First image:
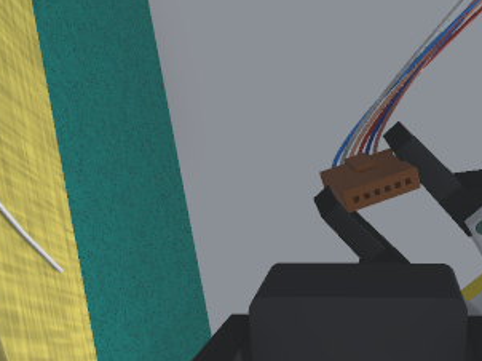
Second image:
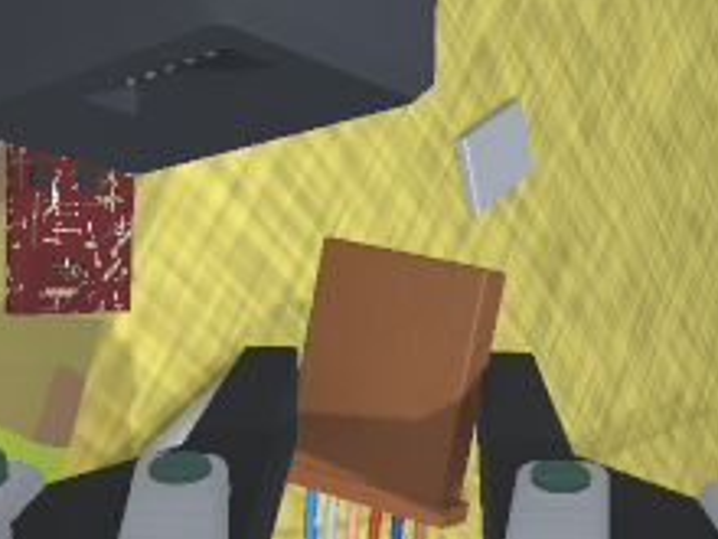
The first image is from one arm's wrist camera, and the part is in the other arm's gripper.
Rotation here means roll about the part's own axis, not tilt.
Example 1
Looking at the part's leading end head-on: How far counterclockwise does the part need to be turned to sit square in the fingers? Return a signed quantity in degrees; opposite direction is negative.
26

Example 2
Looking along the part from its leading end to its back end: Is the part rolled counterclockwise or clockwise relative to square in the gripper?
clockwise
